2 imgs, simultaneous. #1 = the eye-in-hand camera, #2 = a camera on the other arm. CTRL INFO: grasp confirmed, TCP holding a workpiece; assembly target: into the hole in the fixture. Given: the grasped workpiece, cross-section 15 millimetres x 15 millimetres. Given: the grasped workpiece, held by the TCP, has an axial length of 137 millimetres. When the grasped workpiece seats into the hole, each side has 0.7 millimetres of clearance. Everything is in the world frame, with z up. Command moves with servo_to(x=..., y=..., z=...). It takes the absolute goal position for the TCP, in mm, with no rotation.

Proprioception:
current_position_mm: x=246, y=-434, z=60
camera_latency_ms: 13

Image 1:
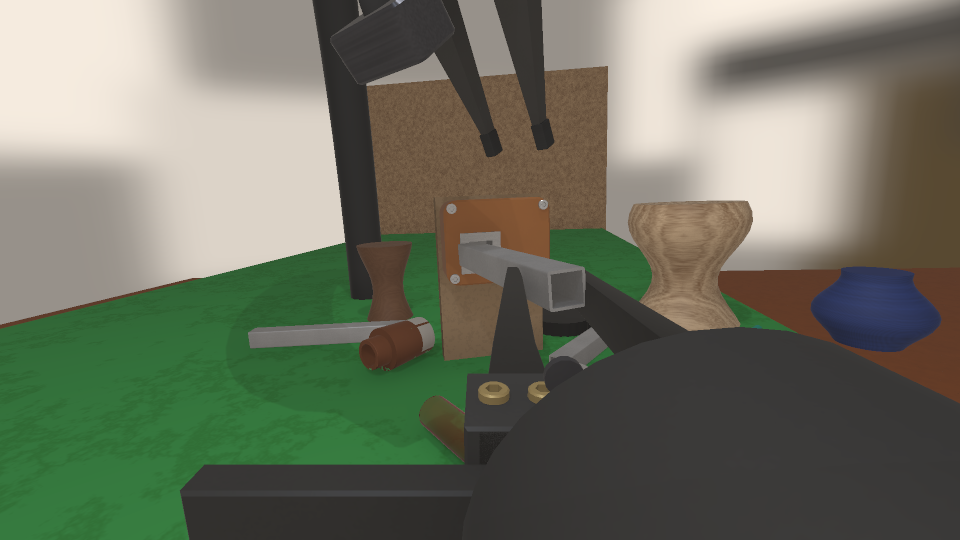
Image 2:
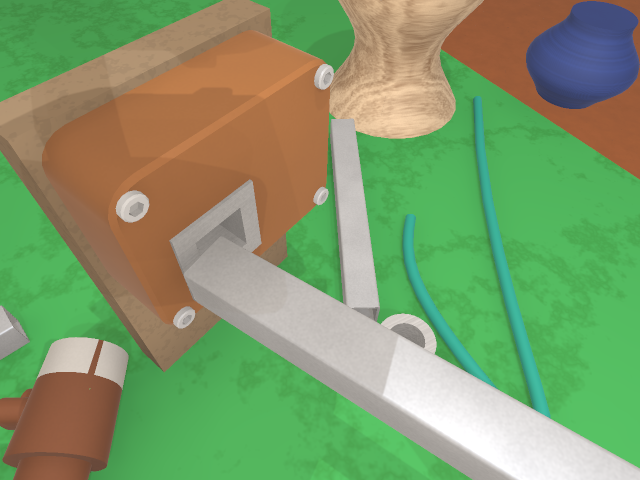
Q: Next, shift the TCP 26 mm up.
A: servo_to(x=246, y=-434, z=86)
